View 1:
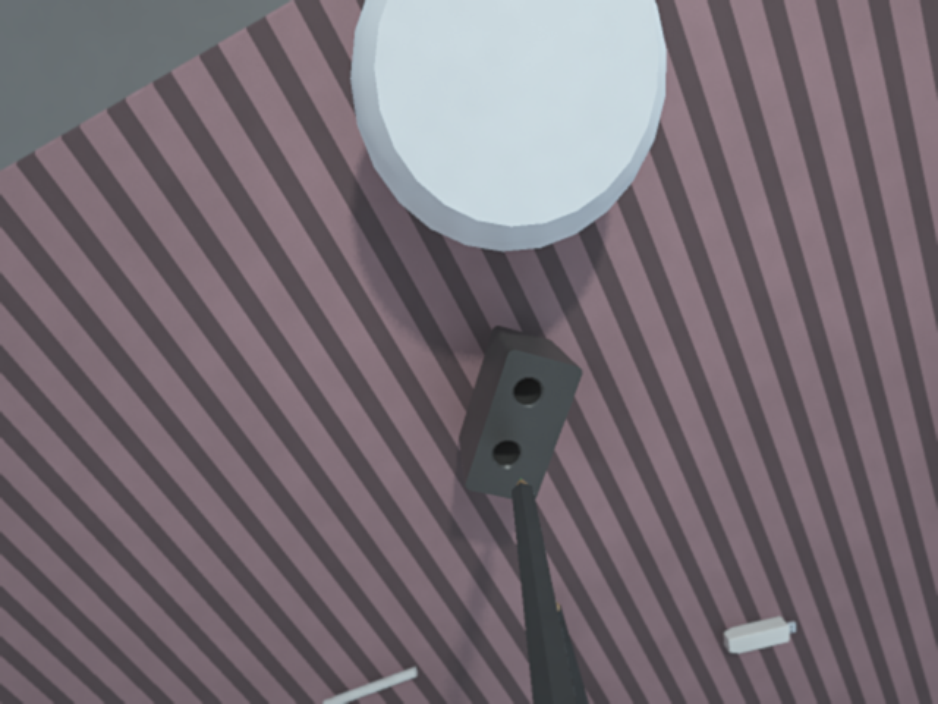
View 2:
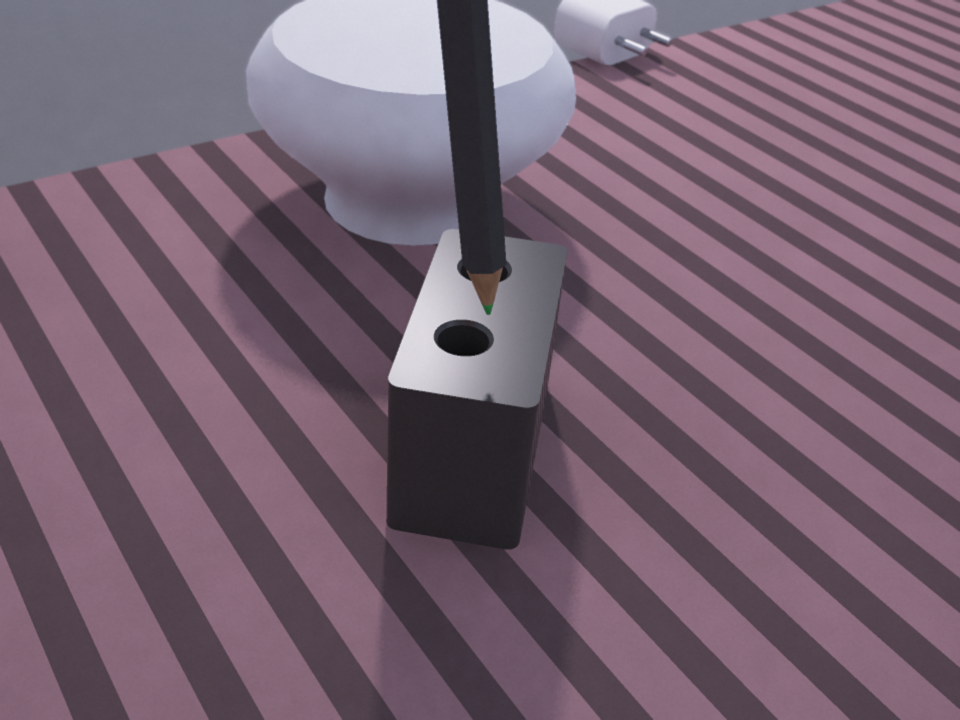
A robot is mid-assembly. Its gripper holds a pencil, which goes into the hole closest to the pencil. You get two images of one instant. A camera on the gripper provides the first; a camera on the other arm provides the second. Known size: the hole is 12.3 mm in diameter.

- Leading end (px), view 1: (520, 479)
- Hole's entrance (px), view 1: (506, 454)
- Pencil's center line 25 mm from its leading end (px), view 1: (525, 508)
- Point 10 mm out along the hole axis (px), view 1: (510, 465)
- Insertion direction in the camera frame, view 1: [-0.09, -0.27, 0.96]
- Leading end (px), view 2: (488, 314)
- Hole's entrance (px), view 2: (463, 337)
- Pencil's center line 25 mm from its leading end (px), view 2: (480, 212)
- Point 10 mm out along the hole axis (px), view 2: (466, 303)
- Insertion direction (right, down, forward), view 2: [-0.07, 0.78, 0.63]
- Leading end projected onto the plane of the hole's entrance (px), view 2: (484, 353)
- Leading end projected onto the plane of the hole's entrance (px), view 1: (515, 466)

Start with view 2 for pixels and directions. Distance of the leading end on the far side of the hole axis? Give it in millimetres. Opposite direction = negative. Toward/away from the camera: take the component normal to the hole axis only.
-5.4

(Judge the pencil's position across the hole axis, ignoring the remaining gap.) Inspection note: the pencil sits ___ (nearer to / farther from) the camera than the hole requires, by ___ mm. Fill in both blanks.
Nearer to, 5.4 mm

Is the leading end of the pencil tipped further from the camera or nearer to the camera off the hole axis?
Nearer

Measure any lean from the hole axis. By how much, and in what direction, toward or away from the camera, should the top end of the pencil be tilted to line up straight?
5° toward the camera

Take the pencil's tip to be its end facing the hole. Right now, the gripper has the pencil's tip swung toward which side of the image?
Right

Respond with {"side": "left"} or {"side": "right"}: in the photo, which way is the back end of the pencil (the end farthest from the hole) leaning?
{"side": "left"}

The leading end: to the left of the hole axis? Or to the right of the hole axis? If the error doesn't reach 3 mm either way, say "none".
Right

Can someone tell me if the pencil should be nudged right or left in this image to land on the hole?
It should be nudged left.

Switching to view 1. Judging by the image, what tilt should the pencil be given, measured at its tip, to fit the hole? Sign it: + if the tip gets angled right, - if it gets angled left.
-5°

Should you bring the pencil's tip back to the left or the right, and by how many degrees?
The left, 5°
